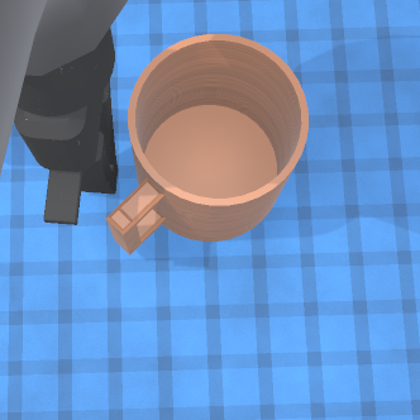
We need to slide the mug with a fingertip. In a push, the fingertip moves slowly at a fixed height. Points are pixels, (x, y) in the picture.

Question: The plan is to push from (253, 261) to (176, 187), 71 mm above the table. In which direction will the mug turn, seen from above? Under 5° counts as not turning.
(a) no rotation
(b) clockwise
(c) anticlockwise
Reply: b
